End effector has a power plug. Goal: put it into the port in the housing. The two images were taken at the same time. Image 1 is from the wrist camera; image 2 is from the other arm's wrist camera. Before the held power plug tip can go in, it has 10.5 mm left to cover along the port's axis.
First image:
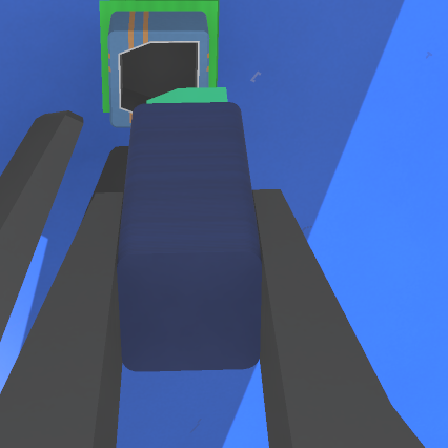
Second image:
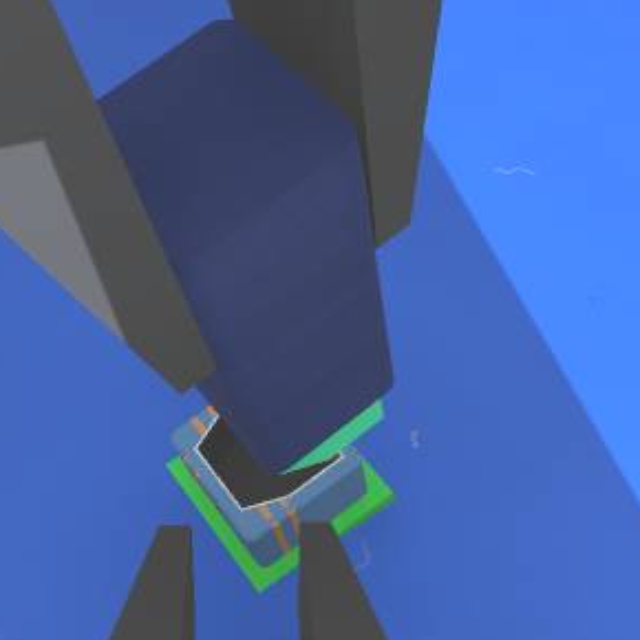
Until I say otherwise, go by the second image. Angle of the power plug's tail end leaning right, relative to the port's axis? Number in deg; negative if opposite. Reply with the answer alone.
-1
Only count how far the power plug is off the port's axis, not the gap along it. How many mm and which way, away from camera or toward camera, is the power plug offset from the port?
2 mm toward the camera.
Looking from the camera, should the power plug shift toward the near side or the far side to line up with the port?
Far side
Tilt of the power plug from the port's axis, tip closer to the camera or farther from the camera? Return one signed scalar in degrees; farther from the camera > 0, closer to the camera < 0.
1
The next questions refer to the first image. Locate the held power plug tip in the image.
[187, 125]
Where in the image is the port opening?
[158, 81]
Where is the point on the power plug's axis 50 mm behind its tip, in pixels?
[190, 310]
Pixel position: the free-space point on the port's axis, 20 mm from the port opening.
[159, 131]
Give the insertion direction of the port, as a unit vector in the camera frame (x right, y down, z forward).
[-0.05, -0.40, 0.92]
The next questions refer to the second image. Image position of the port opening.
[263, 446]
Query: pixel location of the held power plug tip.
[300, 410]
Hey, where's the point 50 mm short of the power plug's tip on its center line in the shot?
[205, 138]
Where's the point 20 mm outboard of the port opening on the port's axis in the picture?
[233, 374]
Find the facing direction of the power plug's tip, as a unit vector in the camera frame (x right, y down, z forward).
[0.18, 0.44, 0.88]
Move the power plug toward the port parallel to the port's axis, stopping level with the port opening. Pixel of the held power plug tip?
[311, 445]
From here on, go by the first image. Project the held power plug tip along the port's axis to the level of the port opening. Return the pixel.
[185, 100]
